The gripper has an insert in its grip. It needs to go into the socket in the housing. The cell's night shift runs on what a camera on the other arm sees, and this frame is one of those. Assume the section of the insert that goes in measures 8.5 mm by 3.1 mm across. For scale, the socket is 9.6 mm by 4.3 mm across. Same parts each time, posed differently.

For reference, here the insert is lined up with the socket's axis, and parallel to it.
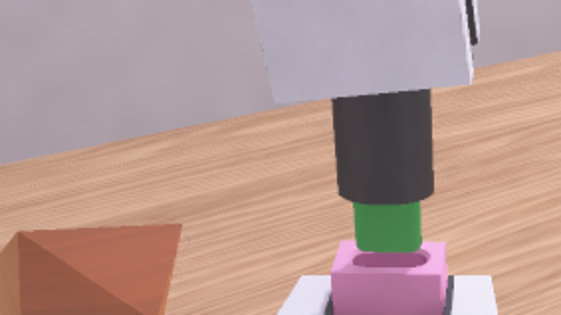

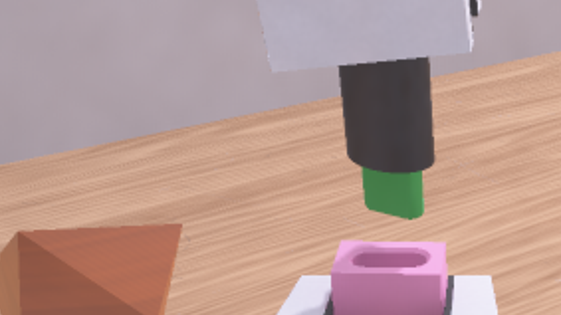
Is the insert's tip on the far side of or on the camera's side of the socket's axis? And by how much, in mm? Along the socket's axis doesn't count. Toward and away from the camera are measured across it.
far side, 4.4 mm

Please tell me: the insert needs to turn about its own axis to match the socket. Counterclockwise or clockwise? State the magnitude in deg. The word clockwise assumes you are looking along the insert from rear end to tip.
counterclockwise, 24.0°

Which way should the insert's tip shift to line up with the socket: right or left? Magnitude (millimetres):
left, 0.9 mm
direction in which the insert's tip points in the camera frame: [0.03, 0.86, 0.51]
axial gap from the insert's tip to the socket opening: 4.6 mm

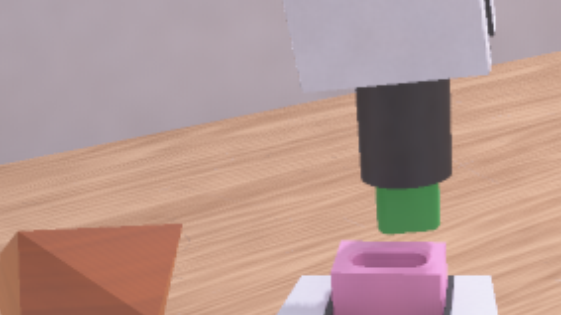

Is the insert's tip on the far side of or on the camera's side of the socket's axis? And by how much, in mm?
far side, 7.6 mm

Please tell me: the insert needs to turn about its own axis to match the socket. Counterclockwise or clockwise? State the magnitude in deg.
clockwise, 12.5°

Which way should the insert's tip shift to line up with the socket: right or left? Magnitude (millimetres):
left, 2.8 mm
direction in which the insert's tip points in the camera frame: [0.02, 0.89, 0.45]
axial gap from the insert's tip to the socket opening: 0.2 mm
